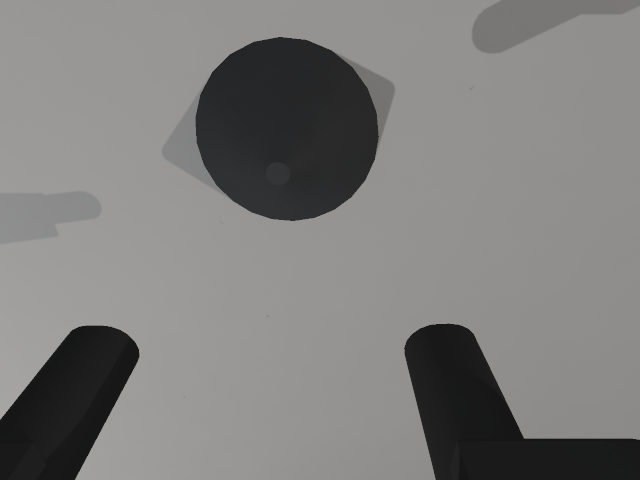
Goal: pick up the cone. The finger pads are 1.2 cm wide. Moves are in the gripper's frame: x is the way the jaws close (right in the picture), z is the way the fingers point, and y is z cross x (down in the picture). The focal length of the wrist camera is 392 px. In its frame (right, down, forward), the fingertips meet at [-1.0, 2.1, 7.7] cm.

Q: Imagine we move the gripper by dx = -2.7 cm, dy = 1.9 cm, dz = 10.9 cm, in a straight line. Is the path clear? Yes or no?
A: No

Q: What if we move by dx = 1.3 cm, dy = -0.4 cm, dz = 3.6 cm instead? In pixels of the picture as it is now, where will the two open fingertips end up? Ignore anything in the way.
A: [238, 239] and [430, 237]

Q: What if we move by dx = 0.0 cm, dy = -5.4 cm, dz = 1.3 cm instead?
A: [93, 39] and [423, 36]
